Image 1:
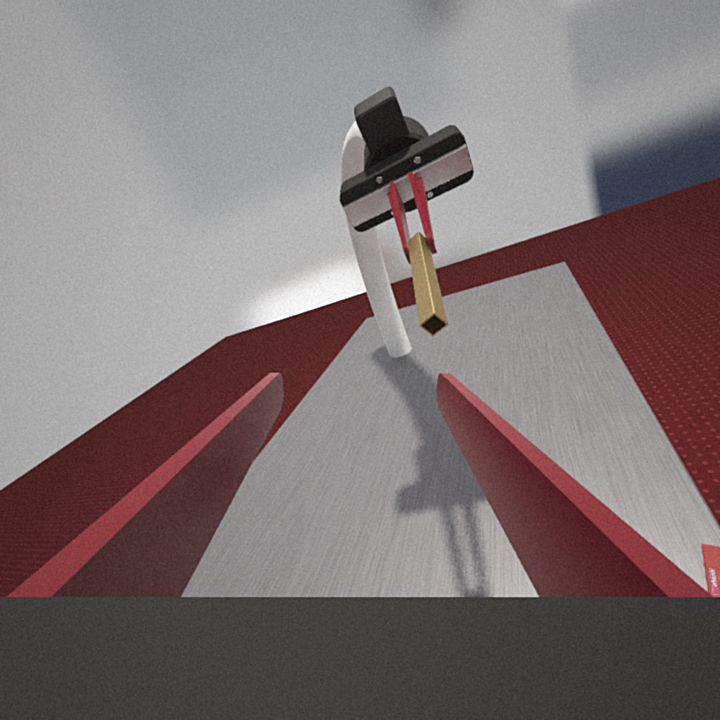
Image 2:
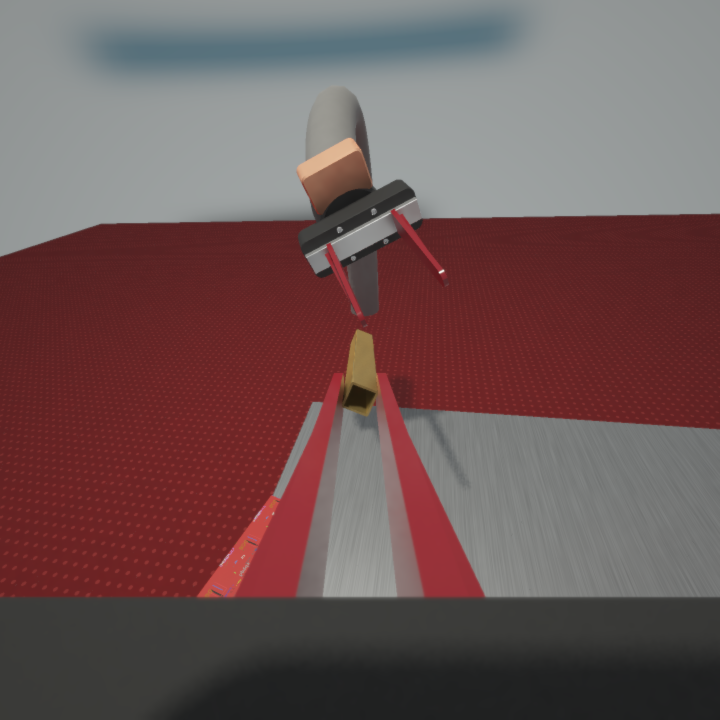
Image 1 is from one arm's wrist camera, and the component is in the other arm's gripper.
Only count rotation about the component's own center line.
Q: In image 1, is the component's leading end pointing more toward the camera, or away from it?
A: toward

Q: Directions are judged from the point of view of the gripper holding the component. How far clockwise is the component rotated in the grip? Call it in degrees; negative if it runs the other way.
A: 22
